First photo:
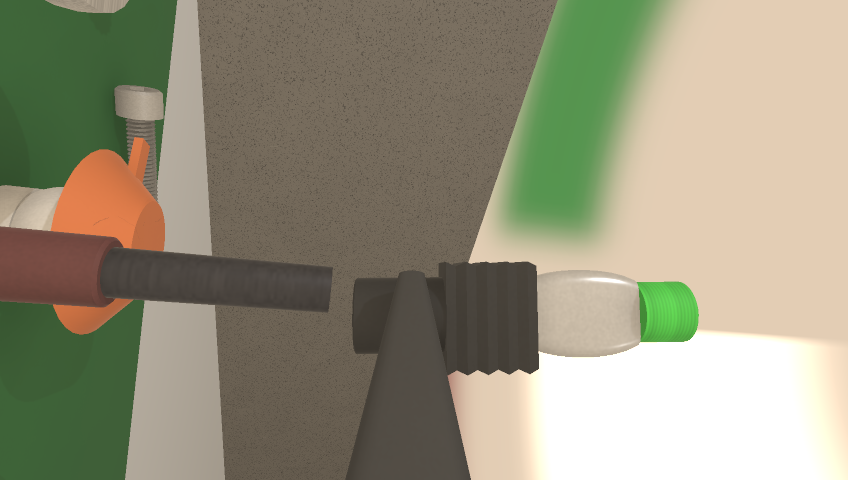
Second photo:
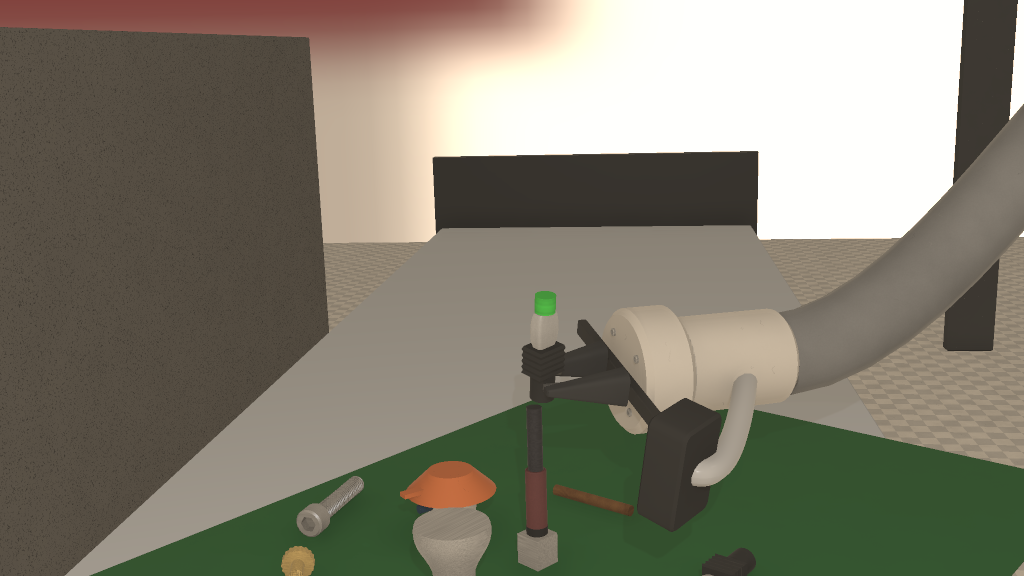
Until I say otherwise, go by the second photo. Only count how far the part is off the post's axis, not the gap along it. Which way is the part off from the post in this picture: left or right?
right
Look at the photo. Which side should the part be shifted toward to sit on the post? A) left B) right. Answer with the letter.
A
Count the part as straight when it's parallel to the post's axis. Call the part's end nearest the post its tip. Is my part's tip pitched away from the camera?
Yes.
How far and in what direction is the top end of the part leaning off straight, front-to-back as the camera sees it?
11° toward the camera
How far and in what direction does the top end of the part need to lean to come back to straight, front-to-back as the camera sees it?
11° away from the camera
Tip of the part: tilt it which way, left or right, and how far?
3° to the right
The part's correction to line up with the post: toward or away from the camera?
Toward
